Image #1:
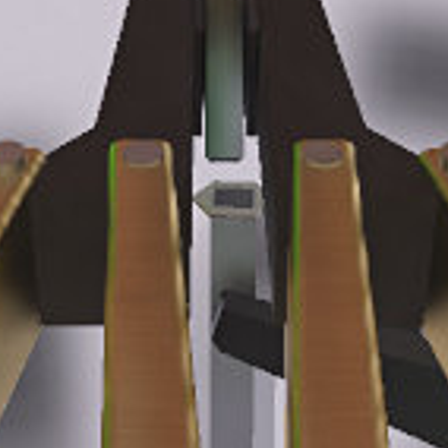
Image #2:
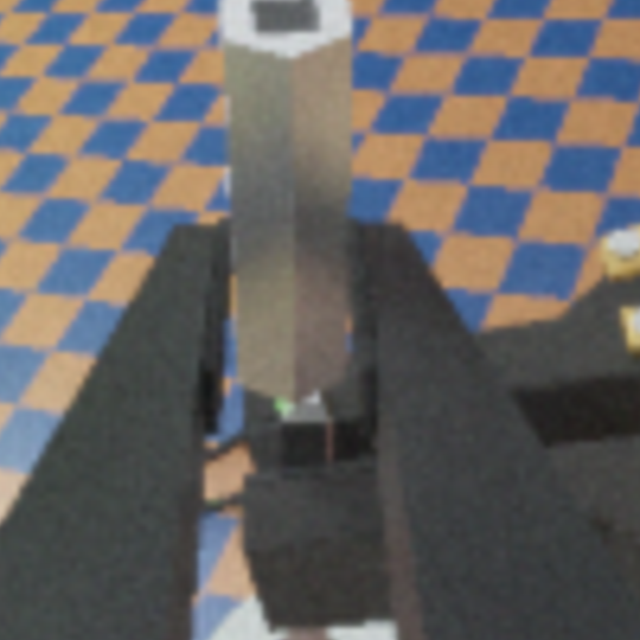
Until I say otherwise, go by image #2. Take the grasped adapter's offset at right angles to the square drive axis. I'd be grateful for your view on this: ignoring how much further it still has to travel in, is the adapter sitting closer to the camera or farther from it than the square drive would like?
closer
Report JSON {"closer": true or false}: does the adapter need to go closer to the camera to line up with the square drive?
{"closer": false}
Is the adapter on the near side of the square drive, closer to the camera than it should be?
Yes
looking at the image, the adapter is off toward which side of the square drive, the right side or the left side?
the left side
